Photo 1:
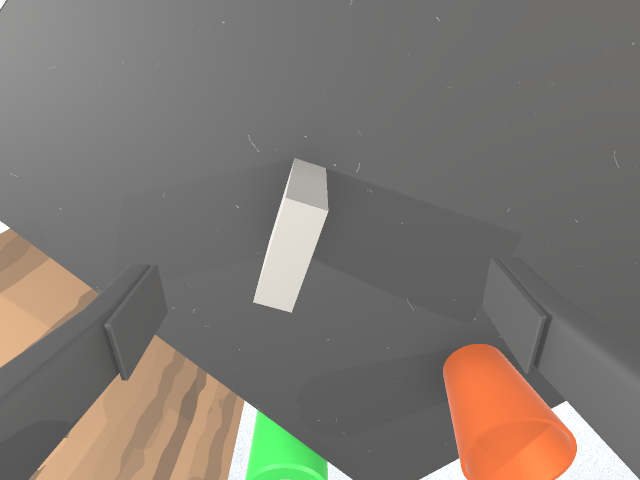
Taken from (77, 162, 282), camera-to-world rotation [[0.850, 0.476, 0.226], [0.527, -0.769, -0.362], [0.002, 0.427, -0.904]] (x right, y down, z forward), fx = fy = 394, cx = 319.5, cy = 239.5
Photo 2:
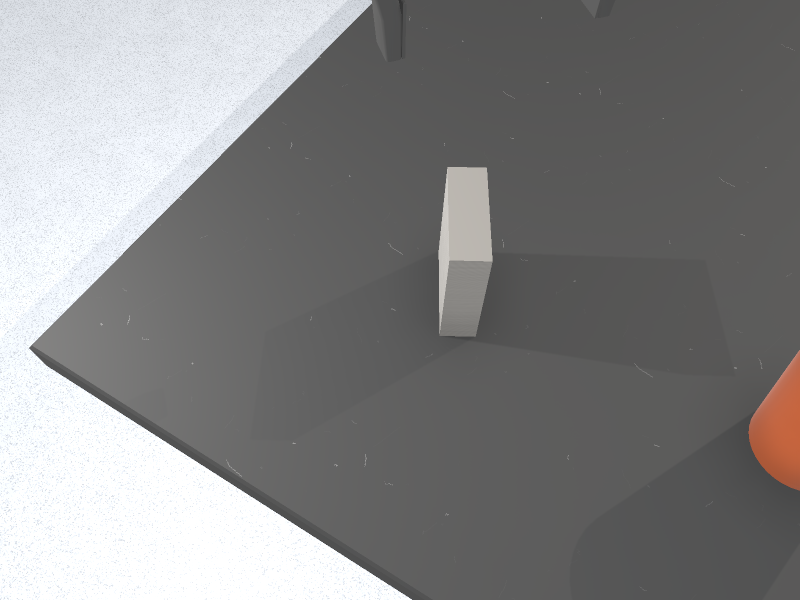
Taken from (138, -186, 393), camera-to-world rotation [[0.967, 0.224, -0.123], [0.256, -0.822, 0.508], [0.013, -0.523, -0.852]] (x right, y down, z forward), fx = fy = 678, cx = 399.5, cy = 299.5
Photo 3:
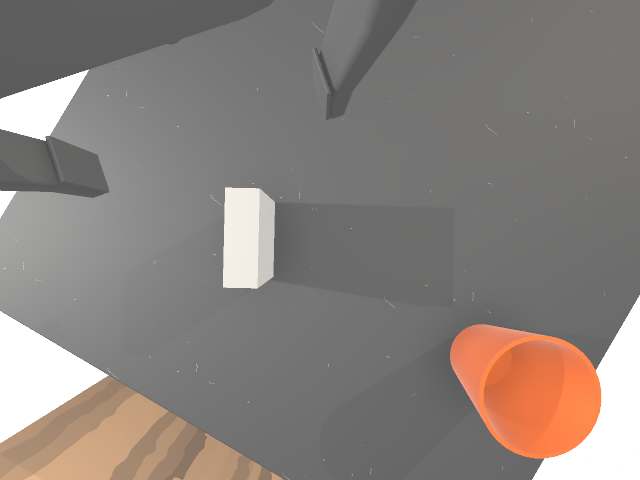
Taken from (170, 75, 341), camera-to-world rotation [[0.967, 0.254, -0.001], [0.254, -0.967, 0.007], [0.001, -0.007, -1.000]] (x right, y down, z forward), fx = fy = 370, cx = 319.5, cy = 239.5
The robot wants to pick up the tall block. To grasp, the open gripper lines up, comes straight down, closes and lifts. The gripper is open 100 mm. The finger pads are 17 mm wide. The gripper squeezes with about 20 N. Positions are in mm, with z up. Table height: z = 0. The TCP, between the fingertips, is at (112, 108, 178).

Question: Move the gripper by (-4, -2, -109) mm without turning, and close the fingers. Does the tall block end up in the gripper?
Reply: No.

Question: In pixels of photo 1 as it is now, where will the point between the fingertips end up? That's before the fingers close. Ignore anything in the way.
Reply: (313, 181)

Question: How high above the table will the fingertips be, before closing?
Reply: 69 mm
